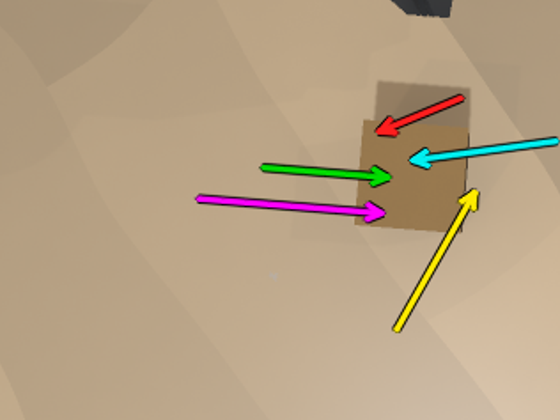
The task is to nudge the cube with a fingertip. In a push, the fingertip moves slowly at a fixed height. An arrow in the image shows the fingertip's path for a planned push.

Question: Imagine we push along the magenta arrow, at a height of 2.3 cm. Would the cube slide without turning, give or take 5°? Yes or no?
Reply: No
